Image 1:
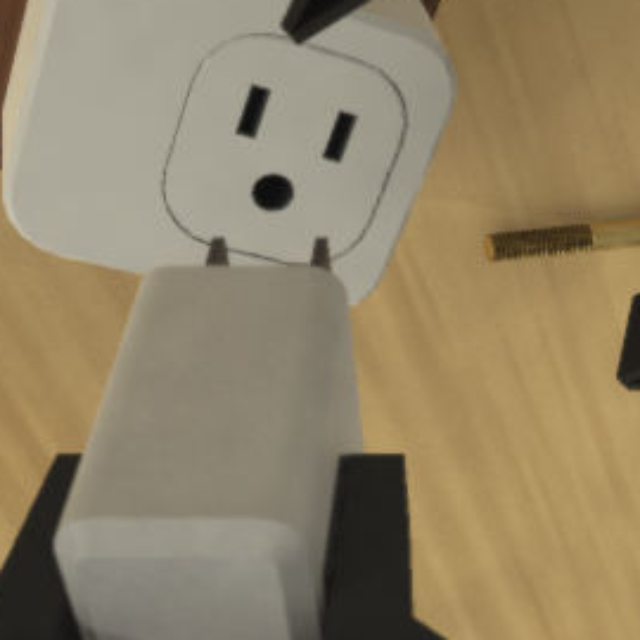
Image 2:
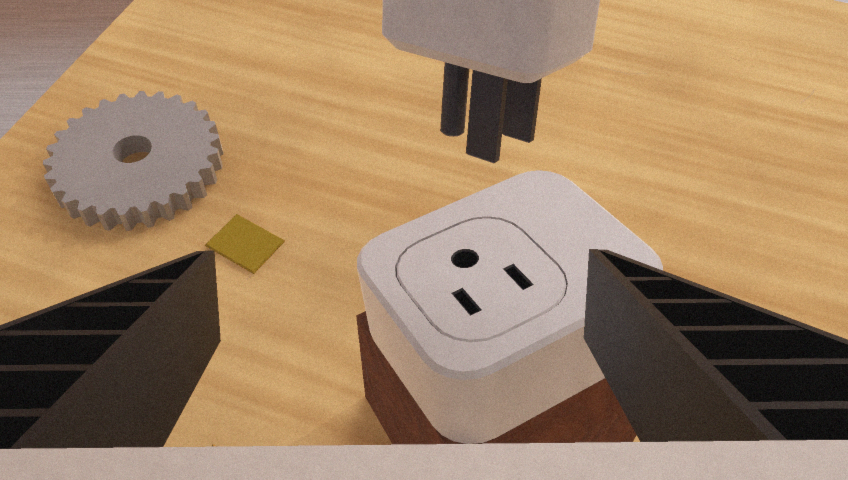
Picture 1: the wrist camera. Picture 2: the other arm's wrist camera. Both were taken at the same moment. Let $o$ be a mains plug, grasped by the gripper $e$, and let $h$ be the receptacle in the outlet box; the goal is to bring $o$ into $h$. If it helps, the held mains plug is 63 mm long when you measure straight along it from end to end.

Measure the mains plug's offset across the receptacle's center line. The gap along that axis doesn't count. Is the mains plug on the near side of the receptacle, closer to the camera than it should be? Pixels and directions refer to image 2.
No
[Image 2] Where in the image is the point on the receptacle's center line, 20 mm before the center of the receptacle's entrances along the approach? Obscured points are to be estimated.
x=475, y=201
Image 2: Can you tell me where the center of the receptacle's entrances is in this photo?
x=479, y=274
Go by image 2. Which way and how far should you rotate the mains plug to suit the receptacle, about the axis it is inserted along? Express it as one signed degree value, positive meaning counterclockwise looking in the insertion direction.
-25°
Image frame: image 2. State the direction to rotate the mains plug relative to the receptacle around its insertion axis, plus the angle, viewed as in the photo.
clockwise, 25°
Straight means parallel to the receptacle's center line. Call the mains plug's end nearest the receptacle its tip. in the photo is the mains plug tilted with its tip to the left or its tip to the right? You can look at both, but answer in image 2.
left
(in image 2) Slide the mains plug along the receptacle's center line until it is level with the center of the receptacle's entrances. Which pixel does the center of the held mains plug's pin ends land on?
x=483, y=254
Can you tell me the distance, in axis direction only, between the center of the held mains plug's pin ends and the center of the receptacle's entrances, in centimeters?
3.01 cm
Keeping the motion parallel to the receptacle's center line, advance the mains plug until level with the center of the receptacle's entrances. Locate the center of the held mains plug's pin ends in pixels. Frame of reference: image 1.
x=249, y=177
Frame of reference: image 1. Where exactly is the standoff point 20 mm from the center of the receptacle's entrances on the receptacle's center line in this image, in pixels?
x=306, y=228
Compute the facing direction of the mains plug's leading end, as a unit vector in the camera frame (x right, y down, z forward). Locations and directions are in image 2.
[-0.05, 0.86, 0.51]
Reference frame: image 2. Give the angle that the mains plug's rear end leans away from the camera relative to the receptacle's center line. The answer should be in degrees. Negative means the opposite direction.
13
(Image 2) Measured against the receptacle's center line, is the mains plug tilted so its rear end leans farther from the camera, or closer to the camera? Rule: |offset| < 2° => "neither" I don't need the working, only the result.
farther
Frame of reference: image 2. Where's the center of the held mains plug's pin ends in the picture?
x=477, y=141
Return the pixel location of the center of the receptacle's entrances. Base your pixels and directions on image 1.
x=285, y=156
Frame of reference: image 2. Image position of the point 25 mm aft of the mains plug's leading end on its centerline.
x=489, y=8
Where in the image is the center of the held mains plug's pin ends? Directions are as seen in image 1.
x=278, y=291
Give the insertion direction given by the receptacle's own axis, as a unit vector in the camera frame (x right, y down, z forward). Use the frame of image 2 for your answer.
[0.09, 0.72, 0.68]
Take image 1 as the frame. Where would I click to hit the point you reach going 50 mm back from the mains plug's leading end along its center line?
x=218, y=567
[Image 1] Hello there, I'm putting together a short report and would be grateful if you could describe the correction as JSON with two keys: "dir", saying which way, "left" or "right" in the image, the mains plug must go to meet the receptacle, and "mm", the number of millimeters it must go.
{"dir": "right", "mm": 5.7}
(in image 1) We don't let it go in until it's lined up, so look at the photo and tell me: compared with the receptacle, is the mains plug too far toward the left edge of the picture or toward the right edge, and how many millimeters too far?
Toward the left edge, 5.7 mm
